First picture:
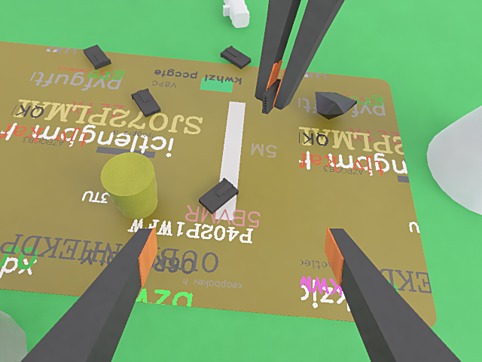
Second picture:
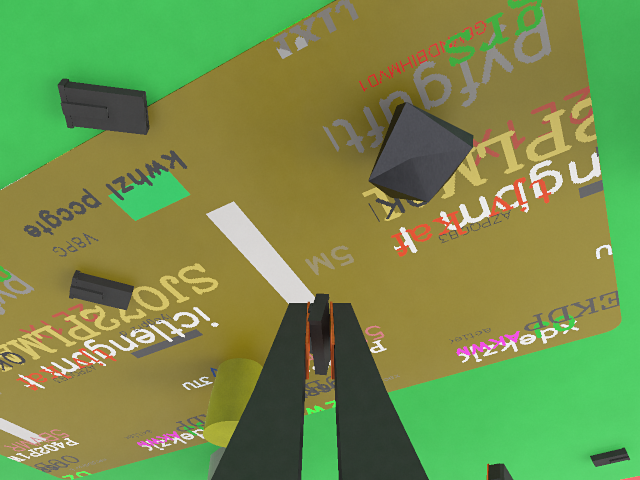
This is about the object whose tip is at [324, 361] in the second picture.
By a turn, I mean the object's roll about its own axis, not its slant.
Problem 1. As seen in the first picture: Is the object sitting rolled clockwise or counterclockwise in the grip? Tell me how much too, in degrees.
counterclockwise, 11°

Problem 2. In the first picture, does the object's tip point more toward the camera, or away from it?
toward

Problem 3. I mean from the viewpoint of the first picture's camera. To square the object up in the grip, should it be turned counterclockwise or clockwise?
clockwise

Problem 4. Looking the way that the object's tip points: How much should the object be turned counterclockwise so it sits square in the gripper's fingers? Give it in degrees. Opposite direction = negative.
11

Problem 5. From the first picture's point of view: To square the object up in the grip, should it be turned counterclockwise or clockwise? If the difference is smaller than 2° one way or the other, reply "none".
clockwise
